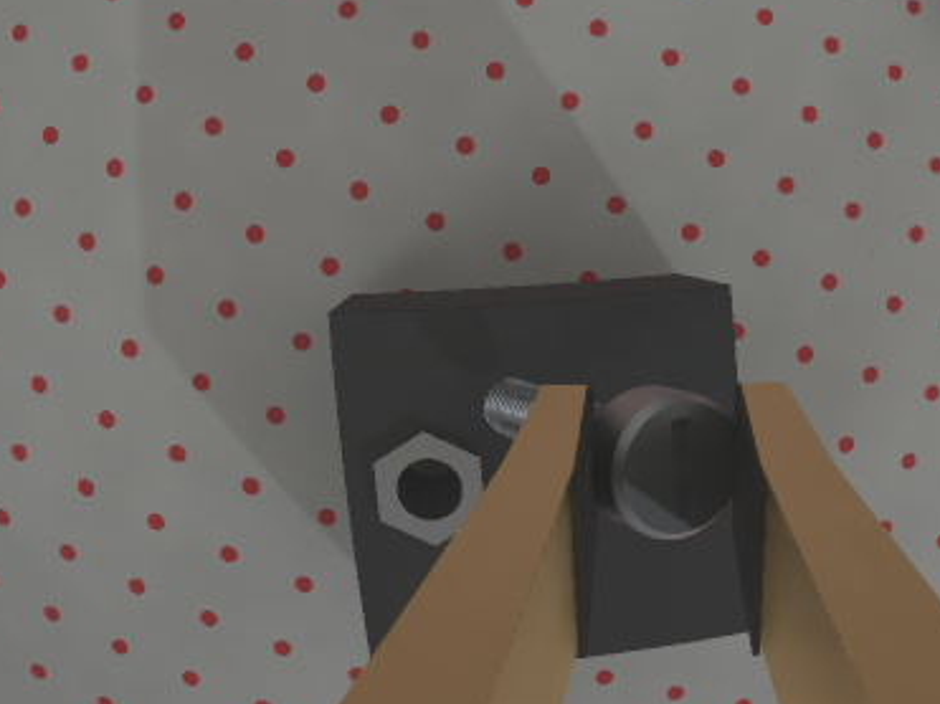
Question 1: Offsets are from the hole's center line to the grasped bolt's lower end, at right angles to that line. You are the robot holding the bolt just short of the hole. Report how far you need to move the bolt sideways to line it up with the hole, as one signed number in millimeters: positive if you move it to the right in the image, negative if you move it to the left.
-13.8 mm
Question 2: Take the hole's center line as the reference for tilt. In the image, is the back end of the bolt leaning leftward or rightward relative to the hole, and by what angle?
Rightward, 20°
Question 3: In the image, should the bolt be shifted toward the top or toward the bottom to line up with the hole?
Toward the bottom
